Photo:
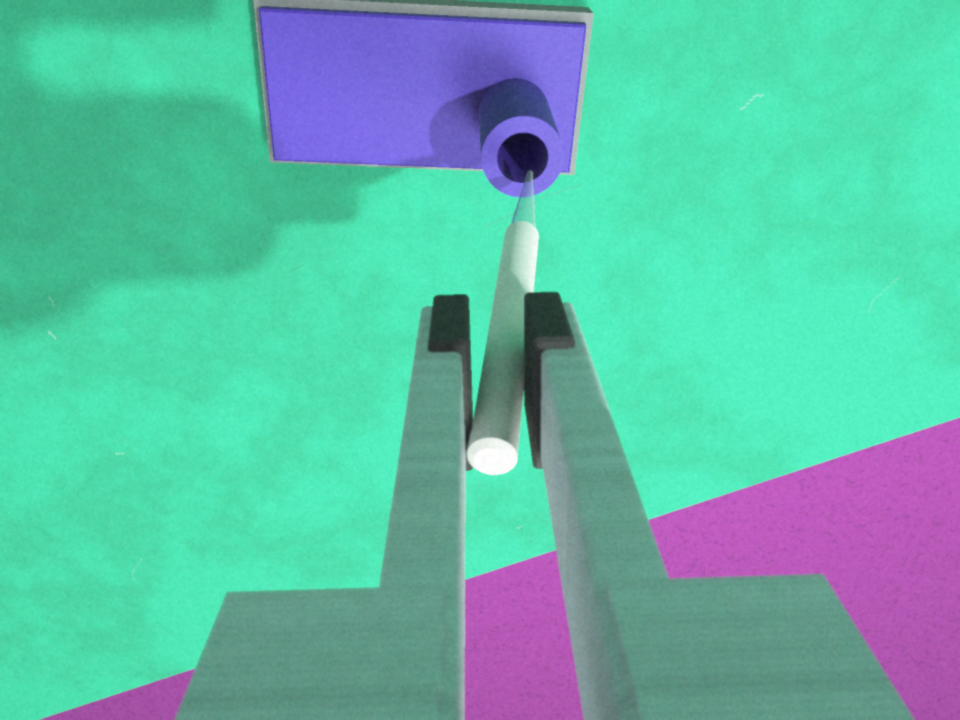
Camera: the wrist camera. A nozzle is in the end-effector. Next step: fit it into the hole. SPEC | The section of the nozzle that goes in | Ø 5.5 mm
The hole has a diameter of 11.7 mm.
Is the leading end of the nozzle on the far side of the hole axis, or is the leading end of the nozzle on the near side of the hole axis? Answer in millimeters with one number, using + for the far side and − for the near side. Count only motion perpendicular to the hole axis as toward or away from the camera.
+3.2
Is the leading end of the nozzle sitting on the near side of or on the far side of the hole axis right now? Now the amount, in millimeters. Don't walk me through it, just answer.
3.2 mm to the far side
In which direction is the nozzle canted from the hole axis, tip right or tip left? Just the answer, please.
Right
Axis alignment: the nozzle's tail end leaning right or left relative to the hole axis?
Left
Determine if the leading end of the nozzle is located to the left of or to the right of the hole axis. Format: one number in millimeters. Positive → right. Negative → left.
+0.9
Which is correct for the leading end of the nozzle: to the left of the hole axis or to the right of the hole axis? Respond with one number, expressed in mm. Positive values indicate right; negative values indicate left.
+0.9
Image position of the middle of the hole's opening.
(522, 158)
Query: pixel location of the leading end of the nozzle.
(529, 172)
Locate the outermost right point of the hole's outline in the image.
(548, 152)
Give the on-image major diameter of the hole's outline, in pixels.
52
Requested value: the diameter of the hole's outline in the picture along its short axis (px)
50
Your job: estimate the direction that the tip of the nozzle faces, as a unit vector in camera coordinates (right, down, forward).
[0.11, -0.60, 0.80]
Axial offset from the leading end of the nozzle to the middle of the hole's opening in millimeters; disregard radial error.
1.6 mm
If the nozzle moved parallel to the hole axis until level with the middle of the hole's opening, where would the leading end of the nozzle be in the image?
(529, 170)
